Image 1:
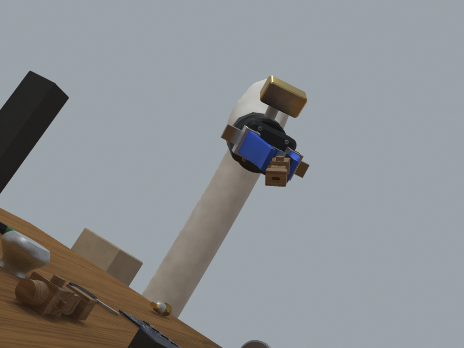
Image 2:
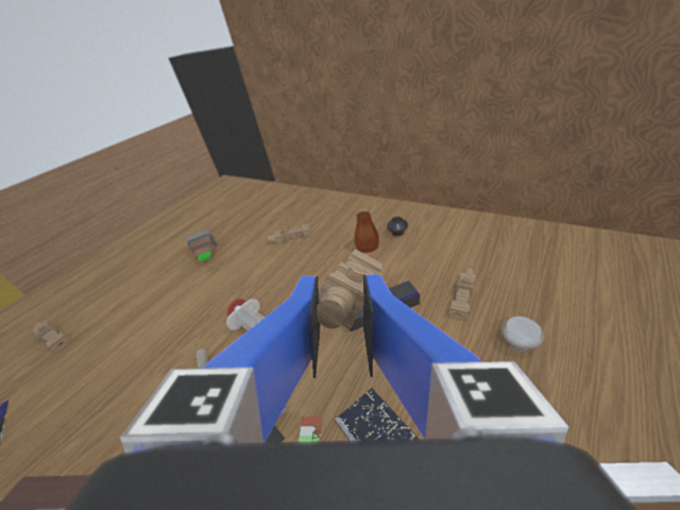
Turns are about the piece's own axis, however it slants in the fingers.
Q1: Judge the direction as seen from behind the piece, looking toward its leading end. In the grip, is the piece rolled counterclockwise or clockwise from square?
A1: clockwise
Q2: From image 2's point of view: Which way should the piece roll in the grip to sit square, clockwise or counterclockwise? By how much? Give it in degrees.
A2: counterclockwise, 27 degrees
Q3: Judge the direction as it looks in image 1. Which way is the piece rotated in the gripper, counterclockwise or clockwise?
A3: counterclockwise
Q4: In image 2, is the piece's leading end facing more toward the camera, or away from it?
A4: away
